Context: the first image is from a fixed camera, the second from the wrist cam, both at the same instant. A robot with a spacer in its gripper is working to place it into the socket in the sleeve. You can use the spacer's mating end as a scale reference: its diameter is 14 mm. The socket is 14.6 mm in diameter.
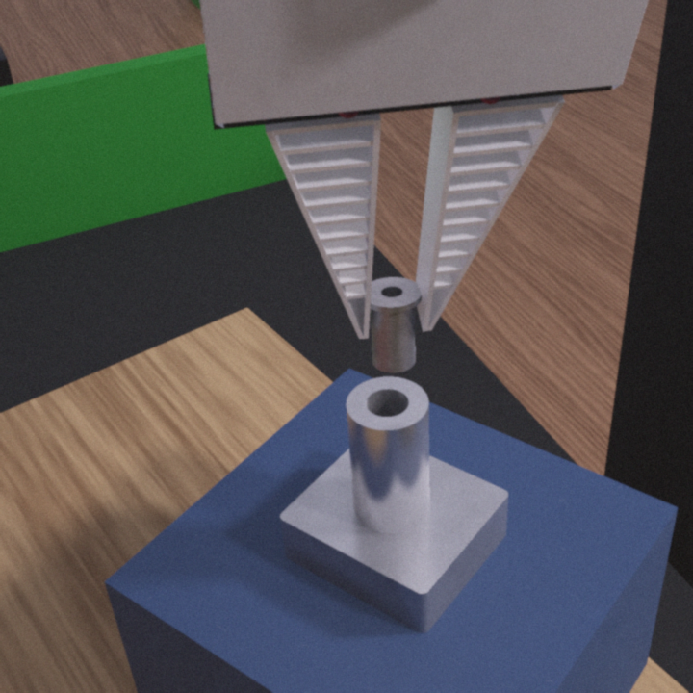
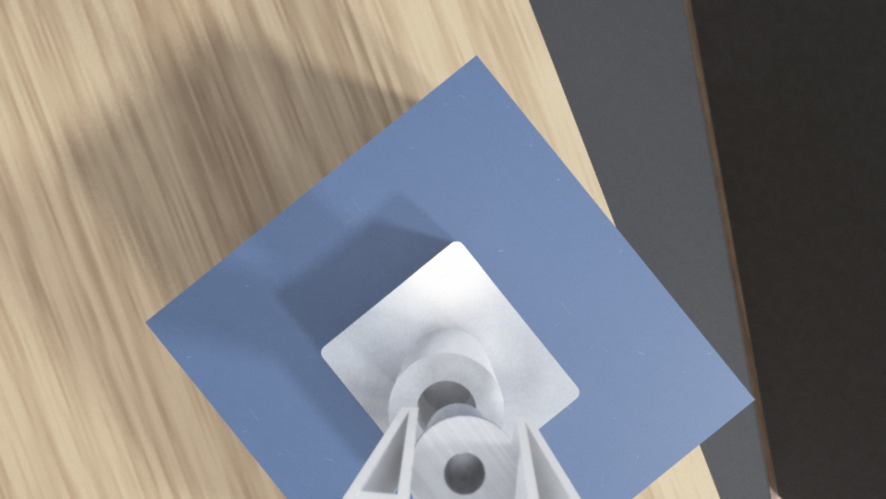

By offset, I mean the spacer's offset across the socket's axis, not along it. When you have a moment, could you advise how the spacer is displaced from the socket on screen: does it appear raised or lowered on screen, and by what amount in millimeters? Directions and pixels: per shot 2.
Lowered, 0.8 mm
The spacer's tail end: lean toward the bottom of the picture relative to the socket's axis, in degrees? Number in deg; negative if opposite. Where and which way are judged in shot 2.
-4
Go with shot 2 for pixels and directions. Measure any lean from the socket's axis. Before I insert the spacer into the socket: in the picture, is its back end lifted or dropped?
Lifted
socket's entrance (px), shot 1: x=387, y=402
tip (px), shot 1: x=393, y=360
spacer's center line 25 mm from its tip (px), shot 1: x=392, y=294
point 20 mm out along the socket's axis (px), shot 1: x=385, y=356
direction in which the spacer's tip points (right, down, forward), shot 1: [0.05, 0.84, 0.54]
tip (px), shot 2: x=458, y=437
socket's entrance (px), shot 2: x=446, y=411
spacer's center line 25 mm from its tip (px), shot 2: x=464, y=471
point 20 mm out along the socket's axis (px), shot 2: x=445, y=436
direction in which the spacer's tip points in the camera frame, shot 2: [-0.03, 0.07, 1.00]
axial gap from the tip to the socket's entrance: 18.0 mm
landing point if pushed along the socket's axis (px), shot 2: x=457, y=414
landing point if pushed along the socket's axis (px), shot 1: x=395, y=402
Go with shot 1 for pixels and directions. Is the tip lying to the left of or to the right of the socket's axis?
right
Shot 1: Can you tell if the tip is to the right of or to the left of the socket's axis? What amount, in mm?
right, 2.7 mm
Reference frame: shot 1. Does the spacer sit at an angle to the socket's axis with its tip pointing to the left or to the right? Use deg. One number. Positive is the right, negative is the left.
0
